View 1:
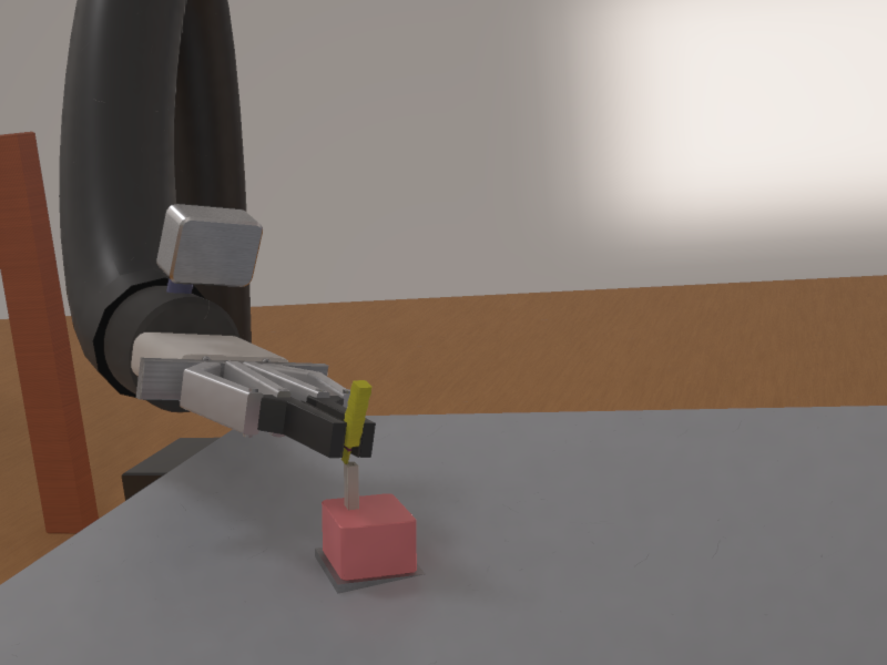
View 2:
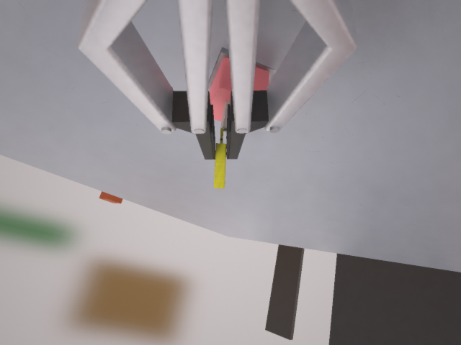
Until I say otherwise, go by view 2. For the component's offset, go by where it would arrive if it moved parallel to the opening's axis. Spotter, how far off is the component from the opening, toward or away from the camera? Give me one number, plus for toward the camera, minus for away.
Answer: +2 mm
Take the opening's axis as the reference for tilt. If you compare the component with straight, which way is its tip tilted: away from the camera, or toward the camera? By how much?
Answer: Toward the camera, 17 degrees
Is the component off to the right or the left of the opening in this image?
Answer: The left
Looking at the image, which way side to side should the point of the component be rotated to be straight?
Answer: Right
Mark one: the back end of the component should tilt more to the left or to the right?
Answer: left
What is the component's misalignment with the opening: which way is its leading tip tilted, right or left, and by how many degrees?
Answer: Left, 5 degrees
